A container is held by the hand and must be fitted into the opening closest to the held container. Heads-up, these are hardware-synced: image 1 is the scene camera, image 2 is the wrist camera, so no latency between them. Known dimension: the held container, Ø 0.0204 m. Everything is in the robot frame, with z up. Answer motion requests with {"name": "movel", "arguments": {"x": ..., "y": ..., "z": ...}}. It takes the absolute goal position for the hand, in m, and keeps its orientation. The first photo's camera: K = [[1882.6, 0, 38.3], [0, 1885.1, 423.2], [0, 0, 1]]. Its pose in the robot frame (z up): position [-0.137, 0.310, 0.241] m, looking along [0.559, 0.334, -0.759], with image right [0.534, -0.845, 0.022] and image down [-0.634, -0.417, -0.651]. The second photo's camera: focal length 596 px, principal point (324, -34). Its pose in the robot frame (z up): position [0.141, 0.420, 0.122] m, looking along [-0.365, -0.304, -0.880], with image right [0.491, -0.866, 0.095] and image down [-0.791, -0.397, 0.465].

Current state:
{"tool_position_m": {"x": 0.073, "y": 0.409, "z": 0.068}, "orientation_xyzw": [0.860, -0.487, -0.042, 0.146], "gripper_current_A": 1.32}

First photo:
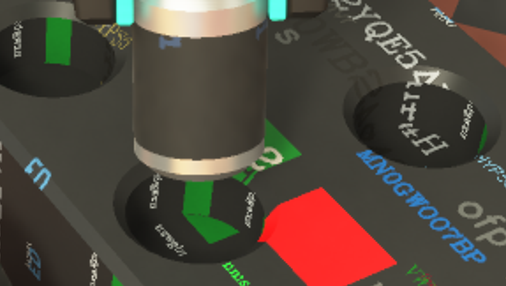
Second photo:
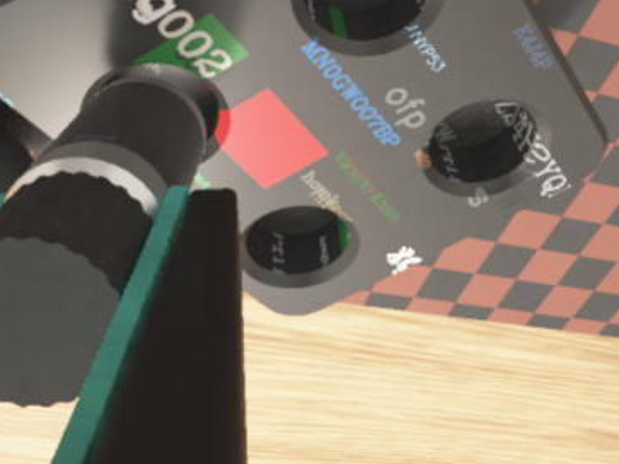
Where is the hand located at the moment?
{"x": 0.073, "y": 0.409, "z": 0.068}
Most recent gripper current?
1.32 A
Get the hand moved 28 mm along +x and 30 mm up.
{"name": "movel", "arguments": {"x": 0.101, "y": 0.409, "z": 0.098}}
